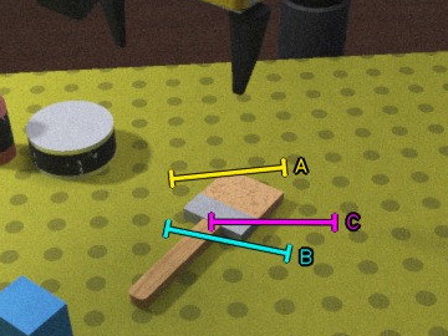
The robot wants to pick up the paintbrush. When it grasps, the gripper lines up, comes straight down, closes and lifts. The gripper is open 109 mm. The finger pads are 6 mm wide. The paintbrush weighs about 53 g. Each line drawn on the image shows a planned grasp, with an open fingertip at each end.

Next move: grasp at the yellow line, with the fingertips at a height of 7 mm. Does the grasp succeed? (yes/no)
no
